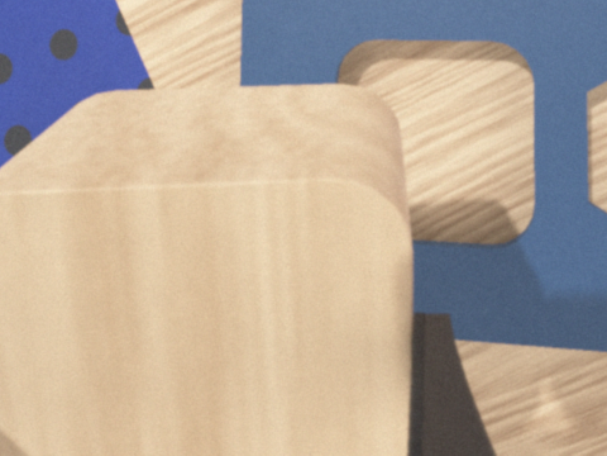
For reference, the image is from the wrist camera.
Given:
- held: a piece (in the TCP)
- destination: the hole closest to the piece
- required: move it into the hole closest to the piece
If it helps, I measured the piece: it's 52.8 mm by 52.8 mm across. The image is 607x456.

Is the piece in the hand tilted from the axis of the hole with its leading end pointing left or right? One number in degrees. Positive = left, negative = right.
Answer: 12
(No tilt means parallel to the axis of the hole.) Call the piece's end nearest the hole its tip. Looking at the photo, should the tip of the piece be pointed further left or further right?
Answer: It should be pointed further right.
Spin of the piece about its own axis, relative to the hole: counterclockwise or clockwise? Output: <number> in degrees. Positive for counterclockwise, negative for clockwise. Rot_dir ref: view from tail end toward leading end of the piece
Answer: 0
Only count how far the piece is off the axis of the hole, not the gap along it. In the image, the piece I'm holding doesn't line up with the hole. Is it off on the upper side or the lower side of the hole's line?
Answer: upper
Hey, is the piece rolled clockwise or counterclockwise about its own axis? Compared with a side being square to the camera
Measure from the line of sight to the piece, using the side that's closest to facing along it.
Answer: counterclockwise
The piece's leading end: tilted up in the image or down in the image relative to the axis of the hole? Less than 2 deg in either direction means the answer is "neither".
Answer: up
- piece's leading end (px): [240, 239]
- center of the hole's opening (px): [432, 141]
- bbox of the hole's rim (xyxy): [332, 39, 535, 251]
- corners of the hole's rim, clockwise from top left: [335, 39], [533, 41], [535, 251], [332, 239]
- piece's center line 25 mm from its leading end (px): [194, 372]
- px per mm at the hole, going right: 3.4
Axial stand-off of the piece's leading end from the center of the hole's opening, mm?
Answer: Can't tell exactly from nearly end-on: about 63 to 81 mm. A side view would help.
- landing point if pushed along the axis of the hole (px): [355, 137]
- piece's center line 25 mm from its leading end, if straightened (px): [149, 320]
